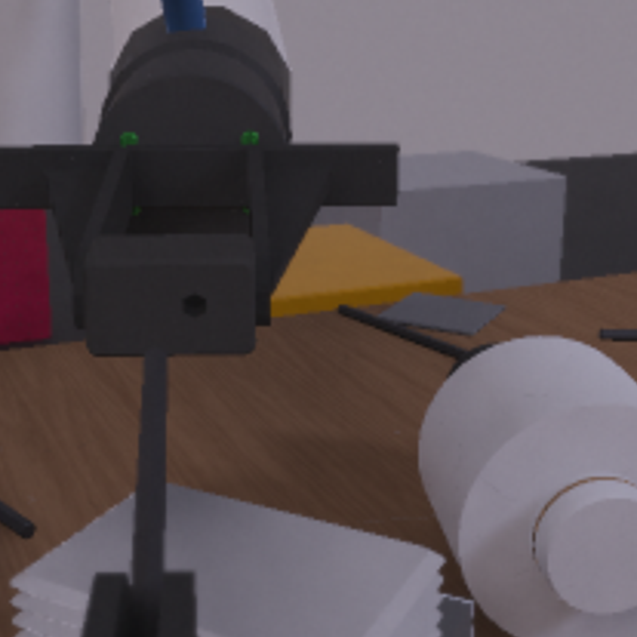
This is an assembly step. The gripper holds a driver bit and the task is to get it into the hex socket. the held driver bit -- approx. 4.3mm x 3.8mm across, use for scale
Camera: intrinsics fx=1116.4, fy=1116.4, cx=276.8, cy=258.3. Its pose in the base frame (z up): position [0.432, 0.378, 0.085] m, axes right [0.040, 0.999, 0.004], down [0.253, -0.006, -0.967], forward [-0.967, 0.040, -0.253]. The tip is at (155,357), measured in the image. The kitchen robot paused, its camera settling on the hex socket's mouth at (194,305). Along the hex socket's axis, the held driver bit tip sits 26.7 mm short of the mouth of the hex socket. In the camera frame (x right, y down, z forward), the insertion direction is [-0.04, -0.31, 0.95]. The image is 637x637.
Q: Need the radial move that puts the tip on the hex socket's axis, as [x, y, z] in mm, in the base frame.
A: [-0.1, 5.5, -1.1]
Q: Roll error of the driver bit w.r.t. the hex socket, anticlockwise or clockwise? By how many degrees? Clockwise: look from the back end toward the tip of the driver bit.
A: Hard to tell from this view: probably between 23° clockwise and 11° anticlockwise. I'd look again from closer, or from another side.
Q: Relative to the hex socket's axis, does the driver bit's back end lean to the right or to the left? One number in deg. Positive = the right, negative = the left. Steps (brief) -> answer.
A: Tip at (155,357)
50 mm back along its center line: (149,524)
If it were straight, that would be at (130,519)
The difference has a component of 20.0 px to the right
At about 8.17 px/mm, that's 20.0 / 8.17 = 2.4 mm
Its back end leans asin(2.4 / 50) = 3° that way, so its tip points to the left
=> 3
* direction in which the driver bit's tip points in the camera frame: [-0.09, -0.33, 0.94]
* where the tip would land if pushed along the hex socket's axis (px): (164,300)
